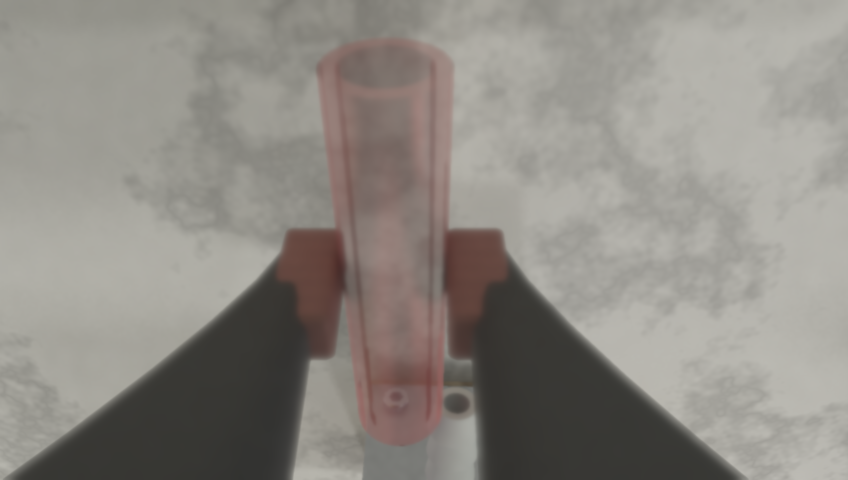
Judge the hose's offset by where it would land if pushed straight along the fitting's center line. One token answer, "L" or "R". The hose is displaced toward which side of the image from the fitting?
L
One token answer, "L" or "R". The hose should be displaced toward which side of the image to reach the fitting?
R
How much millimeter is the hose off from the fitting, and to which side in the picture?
8.4 mm to the left
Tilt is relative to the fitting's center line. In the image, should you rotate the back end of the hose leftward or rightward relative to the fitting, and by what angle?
Rightward, 2°
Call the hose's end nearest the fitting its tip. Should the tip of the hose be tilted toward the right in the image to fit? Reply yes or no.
no
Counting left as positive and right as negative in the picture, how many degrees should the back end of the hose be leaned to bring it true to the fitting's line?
-2°
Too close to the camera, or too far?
Too close.
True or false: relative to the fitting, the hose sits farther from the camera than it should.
False
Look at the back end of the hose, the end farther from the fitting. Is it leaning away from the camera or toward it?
Toward it
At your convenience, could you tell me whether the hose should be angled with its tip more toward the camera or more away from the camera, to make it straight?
Toward
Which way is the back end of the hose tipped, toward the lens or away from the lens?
Toward the lens
